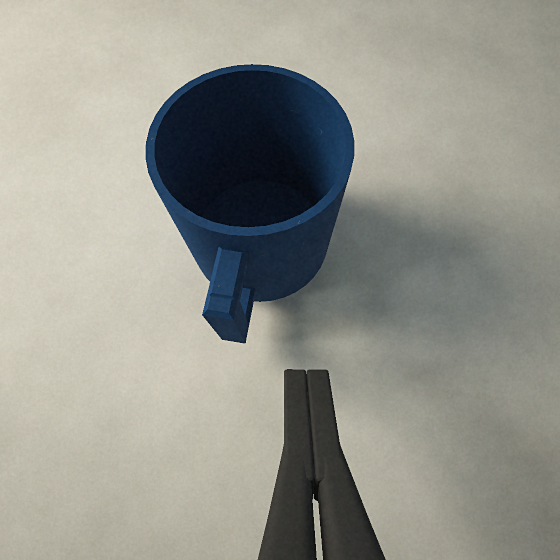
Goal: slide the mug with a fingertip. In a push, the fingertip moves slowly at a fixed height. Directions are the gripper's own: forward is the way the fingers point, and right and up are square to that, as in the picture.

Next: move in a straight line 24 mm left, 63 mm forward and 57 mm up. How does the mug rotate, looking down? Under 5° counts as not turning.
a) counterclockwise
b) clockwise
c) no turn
c

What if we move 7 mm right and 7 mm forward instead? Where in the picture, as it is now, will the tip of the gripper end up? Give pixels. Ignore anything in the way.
[322, 367]

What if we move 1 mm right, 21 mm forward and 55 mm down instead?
[301, 430]

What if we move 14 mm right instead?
[341, 379]

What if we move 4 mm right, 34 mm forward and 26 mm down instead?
[308, 368]
